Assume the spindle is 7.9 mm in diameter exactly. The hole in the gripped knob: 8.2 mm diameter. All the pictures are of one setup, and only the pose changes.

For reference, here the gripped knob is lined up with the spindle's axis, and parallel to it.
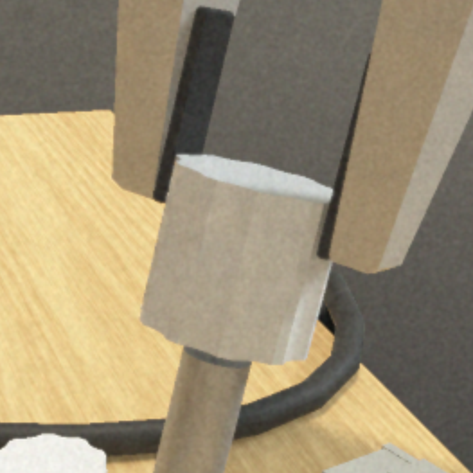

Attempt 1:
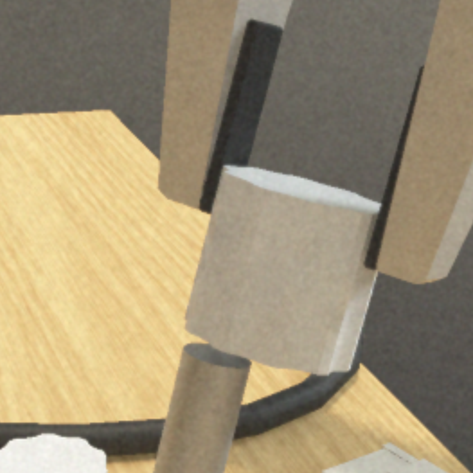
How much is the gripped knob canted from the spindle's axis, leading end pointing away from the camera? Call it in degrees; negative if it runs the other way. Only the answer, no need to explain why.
-2
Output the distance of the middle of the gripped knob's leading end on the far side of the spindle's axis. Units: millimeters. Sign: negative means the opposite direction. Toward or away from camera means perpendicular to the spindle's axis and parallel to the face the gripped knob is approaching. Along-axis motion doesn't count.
1.1
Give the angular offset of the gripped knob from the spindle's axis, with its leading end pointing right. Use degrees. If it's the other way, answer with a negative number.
-1
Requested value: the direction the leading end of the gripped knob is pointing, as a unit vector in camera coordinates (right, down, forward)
[-0.24, 0.95, 0.21]

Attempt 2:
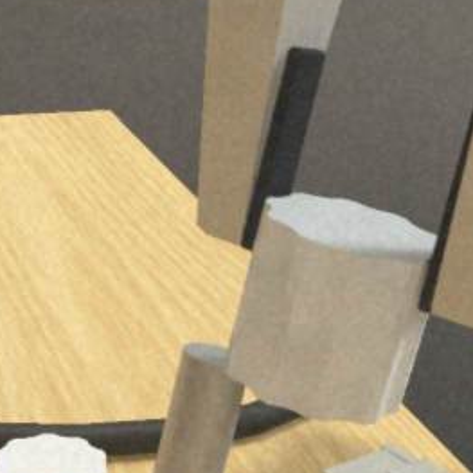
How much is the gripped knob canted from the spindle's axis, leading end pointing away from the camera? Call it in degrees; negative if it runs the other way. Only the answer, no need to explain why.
6
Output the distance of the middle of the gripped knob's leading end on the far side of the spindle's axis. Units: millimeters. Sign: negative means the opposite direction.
-4.8
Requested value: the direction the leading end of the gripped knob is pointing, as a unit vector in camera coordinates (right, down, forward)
[-0.22, 0.91, 0.34]

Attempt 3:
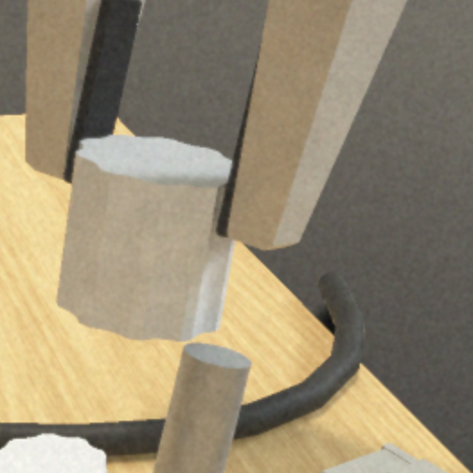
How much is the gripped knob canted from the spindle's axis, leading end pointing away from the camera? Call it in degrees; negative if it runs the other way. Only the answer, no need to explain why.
7
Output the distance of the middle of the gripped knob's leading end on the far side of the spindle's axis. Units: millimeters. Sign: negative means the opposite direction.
6.7
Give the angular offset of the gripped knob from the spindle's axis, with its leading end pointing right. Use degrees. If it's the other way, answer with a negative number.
4
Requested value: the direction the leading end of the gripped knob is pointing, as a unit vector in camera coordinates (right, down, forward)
[-0.16, 0.92, 0.35]

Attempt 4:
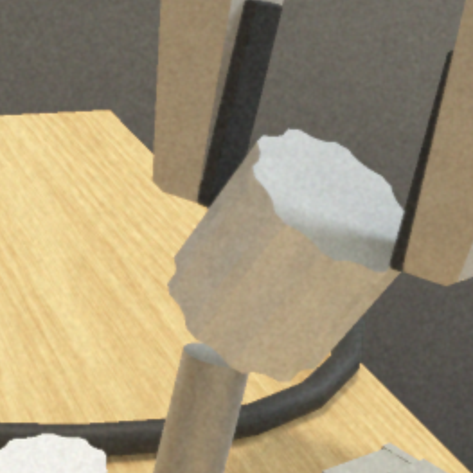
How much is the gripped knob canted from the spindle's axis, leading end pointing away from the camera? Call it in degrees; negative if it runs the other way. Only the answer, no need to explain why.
25
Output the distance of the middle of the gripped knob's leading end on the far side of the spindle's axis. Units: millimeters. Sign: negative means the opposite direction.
-2.8
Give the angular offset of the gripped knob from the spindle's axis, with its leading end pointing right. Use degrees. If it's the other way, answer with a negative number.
-19
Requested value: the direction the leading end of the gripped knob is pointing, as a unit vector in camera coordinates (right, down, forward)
[-0.48, 0.63, 0.60]

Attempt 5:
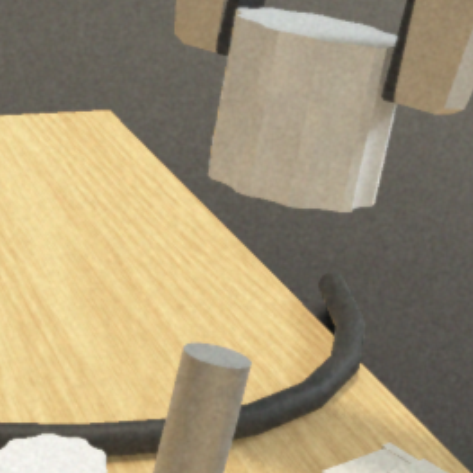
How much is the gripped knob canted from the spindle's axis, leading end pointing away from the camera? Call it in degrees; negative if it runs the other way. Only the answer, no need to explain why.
6
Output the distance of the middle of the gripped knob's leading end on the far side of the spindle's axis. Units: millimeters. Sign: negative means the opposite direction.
7.2
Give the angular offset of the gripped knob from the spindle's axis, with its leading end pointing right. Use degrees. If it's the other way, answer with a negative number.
3
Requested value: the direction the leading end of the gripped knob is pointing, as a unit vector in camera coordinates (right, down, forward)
[-0.17, 0.93, 0.33]

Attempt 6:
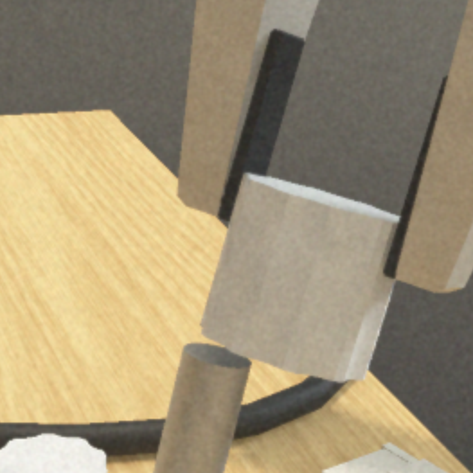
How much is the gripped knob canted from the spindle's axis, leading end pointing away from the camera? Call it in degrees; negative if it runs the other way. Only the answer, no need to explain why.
-5
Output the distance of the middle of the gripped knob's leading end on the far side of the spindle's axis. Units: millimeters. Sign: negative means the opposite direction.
1.3
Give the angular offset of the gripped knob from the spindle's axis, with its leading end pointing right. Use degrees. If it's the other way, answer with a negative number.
-2
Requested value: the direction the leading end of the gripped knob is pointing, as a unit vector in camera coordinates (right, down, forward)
[-0.27, 0.95, 0.16]

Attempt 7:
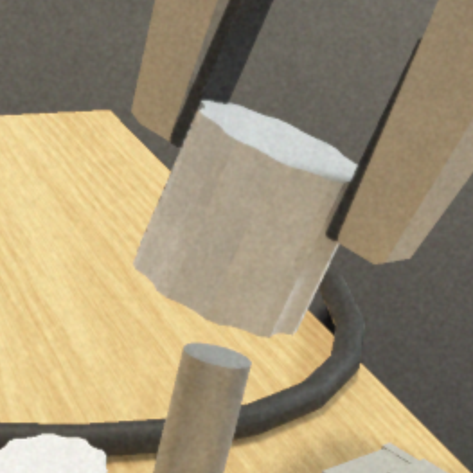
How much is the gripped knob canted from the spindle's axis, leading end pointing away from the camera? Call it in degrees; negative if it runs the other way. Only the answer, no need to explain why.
5
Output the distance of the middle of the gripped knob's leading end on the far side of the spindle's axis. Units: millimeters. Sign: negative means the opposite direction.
-3.6
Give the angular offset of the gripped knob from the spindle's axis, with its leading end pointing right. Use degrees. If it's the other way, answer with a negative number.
-10
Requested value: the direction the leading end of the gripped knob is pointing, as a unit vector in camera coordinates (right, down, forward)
[-0.39, 0.86, 0.32]
